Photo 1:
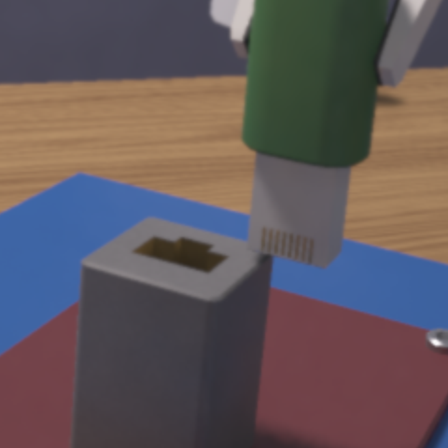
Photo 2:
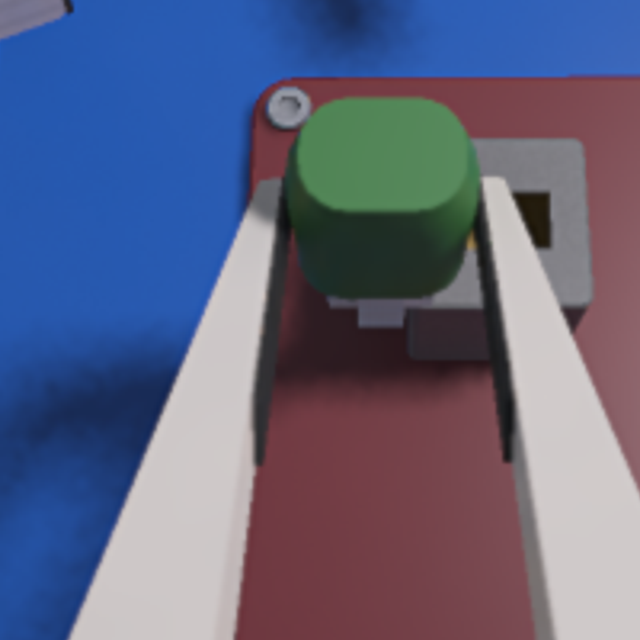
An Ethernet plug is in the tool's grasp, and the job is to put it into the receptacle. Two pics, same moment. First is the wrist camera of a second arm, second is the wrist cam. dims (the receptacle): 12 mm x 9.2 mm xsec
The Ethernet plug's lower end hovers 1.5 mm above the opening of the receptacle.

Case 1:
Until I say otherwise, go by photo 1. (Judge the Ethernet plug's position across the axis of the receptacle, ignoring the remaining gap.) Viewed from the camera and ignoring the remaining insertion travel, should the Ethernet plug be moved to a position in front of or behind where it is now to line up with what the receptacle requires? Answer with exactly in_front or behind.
in_front
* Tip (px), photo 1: x=294, y=251
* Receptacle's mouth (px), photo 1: x=180, y=254
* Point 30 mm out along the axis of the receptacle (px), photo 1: x=198, y=44
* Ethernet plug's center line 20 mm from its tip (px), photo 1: x=308, y=114
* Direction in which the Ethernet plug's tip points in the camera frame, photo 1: [-0.08, 0.96, 0.27]
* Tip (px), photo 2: x=380, y=278
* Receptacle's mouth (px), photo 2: x=500, y=220
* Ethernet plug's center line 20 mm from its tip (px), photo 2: x=381, y=229
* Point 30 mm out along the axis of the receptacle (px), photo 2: x=522, y=133
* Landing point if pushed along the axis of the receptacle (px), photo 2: x=380, y=281
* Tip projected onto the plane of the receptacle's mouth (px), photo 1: x=293, y=261
